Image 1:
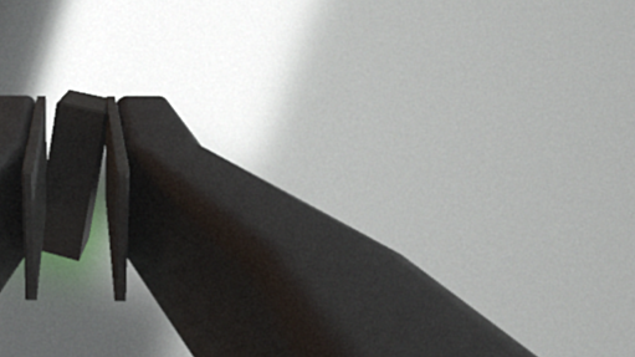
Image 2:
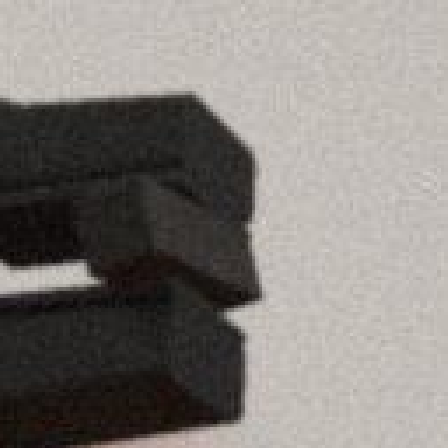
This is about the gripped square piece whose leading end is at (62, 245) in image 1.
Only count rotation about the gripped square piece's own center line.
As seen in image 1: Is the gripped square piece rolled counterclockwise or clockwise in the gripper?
clockwise

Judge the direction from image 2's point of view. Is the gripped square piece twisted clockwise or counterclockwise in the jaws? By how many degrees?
counterclockwise, 13 degrees
